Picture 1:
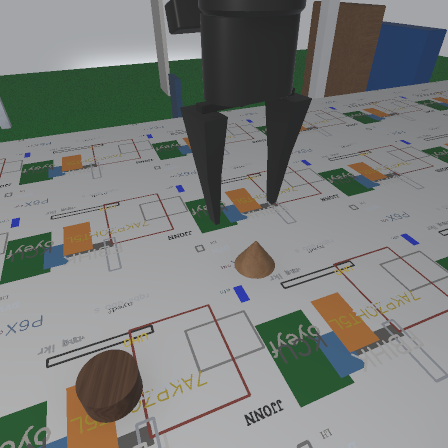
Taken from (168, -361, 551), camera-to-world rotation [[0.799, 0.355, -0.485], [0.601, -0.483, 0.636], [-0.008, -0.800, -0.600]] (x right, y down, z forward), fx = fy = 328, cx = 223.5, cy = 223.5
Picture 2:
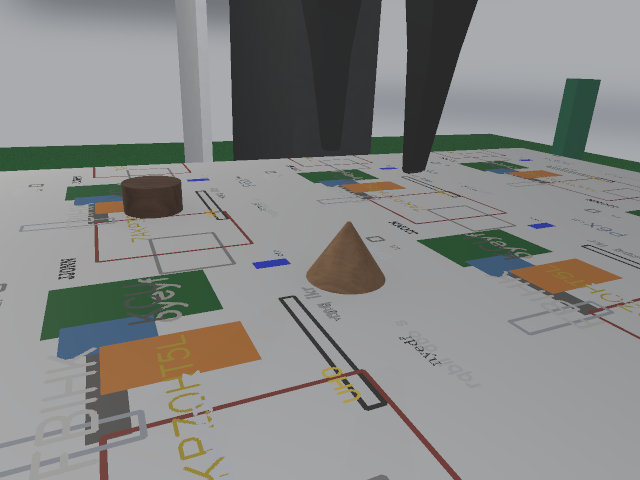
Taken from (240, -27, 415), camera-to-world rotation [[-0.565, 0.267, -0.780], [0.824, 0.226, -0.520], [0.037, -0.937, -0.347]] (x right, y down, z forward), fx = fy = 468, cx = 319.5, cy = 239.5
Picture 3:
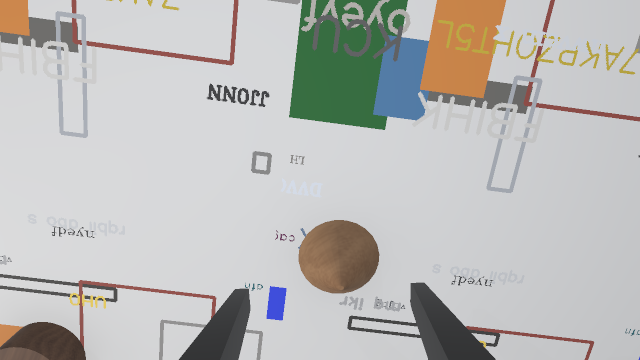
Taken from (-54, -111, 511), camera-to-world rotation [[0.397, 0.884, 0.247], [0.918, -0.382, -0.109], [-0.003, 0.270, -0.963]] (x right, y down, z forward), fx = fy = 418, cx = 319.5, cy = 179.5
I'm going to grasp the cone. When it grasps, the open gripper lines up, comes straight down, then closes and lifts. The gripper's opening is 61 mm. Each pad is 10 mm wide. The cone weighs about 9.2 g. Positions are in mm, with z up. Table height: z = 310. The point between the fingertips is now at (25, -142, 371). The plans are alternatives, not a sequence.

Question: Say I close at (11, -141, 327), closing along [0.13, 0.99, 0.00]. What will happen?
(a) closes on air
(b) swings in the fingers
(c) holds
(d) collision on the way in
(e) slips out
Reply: a

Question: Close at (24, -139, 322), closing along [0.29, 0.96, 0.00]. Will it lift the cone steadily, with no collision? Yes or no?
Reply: No
